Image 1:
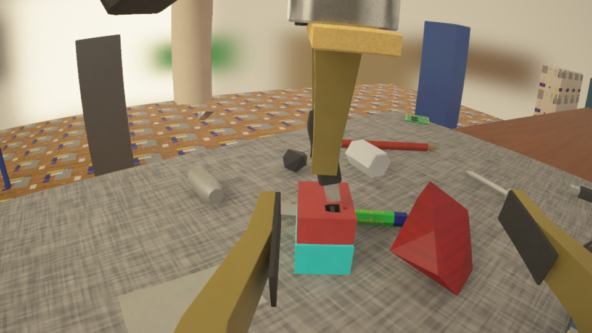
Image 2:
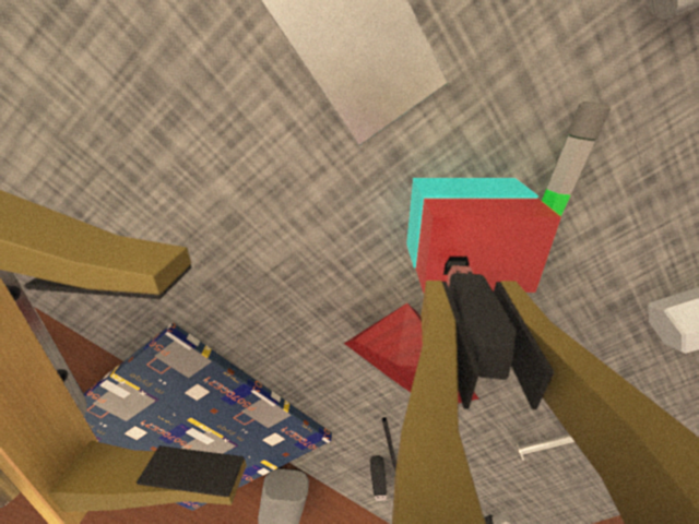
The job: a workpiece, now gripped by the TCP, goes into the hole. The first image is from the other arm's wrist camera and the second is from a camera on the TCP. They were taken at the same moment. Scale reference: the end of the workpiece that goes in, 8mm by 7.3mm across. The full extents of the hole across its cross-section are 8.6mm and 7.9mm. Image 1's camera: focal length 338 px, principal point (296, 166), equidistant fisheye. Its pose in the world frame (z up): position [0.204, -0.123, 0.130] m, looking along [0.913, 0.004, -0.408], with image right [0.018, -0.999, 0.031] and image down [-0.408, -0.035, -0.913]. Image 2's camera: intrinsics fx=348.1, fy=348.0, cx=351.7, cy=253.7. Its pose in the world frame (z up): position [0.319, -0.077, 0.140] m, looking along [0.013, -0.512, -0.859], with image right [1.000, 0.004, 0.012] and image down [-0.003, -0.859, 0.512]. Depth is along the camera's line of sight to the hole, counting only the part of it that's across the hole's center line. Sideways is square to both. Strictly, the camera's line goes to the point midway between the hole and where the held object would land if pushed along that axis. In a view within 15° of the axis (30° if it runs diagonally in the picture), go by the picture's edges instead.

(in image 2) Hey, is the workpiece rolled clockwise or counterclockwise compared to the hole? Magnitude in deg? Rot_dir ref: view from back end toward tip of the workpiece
0°
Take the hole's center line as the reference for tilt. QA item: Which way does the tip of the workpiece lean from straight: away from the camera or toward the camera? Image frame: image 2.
The tip leans 16° away from the camera.
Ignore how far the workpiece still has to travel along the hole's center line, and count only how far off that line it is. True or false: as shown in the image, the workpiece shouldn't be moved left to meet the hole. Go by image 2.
True
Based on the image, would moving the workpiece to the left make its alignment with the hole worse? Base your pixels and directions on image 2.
Yes
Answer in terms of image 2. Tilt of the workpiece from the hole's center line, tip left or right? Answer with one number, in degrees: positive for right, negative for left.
2
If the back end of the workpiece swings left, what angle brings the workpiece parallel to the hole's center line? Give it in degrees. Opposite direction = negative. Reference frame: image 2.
-2
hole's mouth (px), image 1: (332, 208)
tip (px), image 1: (333, 197)
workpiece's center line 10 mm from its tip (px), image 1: (330, 182)
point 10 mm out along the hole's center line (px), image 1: (334, 191)
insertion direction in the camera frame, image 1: [-0.03, 0.91, 0.41]
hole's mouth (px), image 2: (456, 265)
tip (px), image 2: (460, 276)
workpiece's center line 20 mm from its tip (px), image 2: (470, 301)
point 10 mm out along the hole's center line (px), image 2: (465, 282)
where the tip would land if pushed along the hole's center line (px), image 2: (454, 264)
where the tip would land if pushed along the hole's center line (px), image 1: (332, 208)
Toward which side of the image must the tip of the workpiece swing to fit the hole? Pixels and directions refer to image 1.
Left
